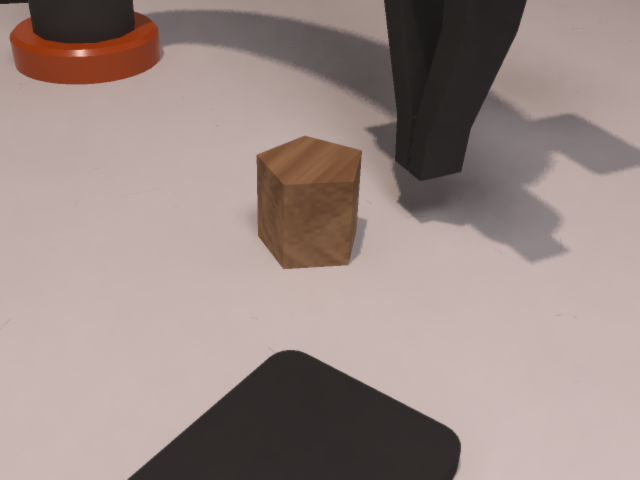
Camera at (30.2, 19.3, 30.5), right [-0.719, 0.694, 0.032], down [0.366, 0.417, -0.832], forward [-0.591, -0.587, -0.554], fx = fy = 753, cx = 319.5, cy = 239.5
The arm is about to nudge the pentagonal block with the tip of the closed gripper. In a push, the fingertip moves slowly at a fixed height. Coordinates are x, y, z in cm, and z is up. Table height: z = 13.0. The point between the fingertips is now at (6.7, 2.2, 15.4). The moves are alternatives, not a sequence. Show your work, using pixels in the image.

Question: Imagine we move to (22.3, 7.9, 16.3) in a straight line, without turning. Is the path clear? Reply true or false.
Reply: Path of the gripper's tip: (427, 165) to (217, 403)
Height above the table: 2.4 cm to 3.3 cm
After 4.2 cm, a finger hits the pentagonal block at (356, 170).
Answer: false

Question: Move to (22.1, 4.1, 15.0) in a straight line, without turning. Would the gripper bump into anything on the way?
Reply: Path of the gripper's tip: (427, 165) to (144, 361)
Height above the table: 2.4 cm to 2.0 cm
After 2.5 cm, a finger hits the pentagonal block at (361, 150).
Answer: Yes.
